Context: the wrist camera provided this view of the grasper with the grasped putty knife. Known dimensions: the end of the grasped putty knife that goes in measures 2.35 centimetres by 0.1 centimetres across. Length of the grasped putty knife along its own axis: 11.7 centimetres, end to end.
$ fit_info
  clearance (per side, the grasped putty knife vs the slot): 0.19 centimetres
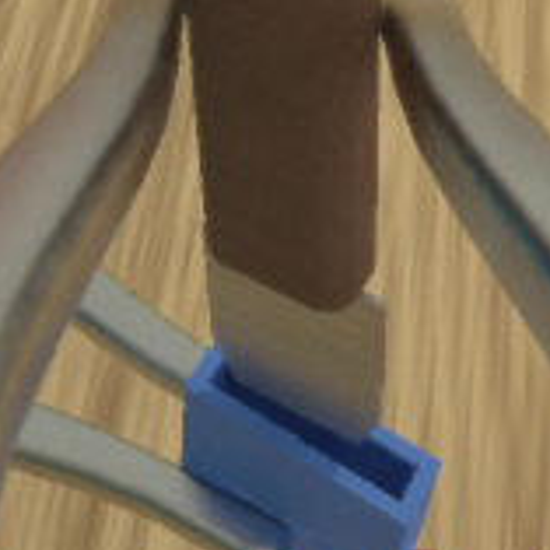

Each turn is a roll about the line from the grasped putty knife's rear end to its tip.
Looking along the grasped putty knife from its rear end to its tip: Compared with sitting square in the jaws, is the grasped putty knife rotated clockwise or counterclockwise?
Clockwise
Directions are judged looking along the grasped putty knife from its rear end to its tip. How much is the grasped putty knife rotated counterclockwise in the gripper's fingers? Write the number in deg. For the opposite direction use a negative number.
-29
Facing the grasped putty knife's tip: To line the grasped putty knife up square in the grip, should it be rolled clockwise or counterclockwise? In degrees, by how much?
Clockwise, 29°
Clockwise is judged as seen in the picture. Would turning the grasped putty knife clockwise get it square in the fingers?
No
